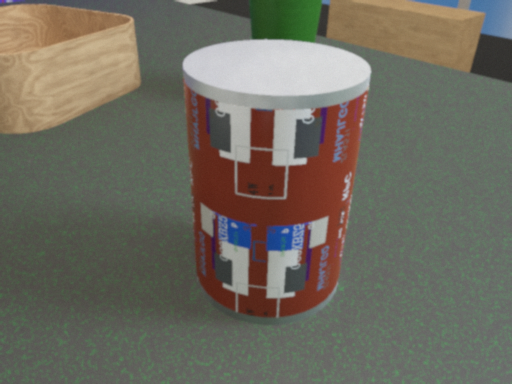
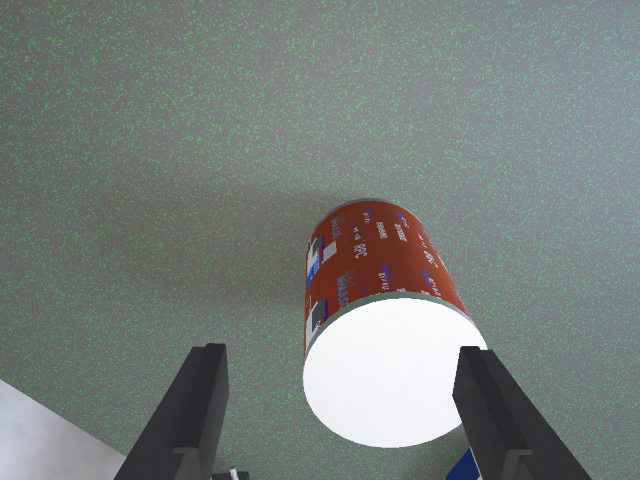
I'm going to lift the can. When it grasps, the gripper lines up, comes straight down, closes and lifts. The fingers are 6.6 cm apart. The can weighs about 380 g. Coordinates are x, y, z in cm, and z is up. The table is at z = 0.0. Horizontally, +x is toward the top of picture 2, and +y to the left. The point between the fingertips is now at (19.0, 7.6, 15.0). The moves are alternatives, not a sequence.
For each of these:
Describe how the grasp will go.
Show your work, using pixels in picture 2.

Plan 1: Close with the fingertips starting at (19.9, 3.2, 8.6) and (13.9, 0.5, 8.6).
Open fingertips: (444, 247) and (490, 367)
Their height above the table: 8.6 cm
Way in: clear.
The fingers overlap it by 2.4 cm from their tips.
They meet a corner or a slope.
That's too steep for friction to hold.
Answer: It slips out as the fingers close.

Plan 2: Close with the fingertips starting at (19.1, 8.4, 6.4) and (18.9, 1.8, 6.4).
Open fingertips: (315, 244) and (461, 246)
Their height above the table: 6.4 cm
Way in: clear.
The fingers overlap it by 4.6 cm from their tips.
They meet a corner or a slope.
That's too steep for friction to hold.
Answer: It slips out as the fingers close.
